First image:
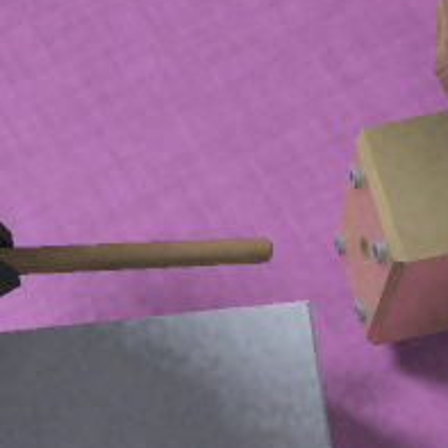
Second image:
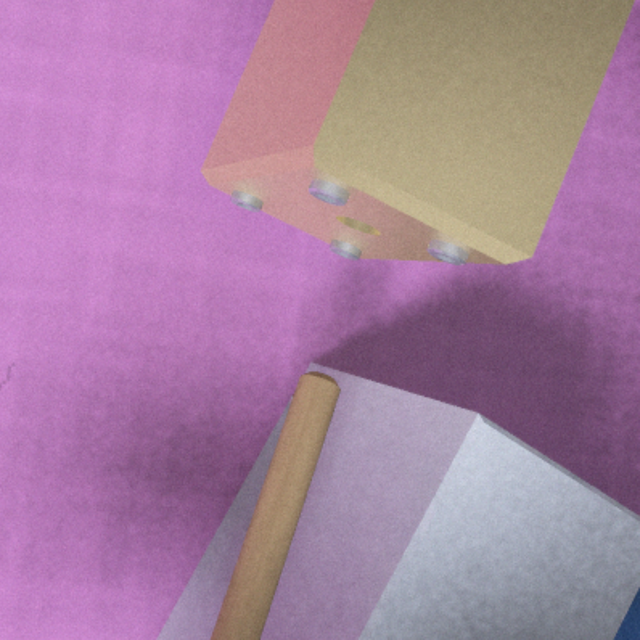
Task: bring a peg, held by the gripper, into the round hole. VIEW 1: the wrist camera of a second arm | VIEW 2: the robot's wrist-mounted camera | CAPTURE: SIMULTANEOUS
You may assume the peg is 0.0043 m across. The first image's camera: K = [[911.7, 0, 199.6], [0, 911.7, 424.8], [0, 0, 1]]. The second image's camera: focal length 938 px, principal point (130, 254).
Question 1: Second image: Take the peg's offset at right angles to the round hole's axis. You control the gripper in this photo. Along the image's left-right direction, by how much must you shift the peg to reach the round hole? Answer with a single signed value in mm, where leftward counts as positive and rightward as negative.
+2.6 mm

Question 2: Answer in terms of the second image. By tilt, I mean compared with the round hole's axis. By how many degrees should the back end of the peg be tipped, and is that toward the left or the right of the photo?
4°, toward the left.

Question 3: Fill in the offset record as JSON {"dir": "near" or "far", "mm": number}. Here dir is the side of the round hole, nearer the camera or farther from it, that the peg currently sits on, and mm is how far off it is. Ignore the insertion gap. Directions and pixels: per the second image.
{"dir": "near", "mm": 6.2}

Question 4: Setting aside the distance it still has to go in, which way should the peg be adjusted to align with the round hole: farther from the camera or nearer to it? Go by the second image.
Farther

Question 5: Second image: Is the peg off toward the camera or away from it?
toward

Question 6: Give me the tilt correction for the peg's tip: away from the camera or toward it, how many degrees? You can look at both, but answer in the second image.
Toward the camera, 14°

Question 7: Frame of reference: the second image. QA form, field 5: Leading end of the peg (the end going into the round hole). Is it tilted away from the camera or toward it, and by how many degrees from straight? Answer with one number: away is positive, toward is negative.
14°

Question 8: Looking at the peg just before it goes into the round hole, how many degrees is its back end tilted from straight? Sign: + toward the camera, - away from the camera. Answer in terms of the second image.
+14°
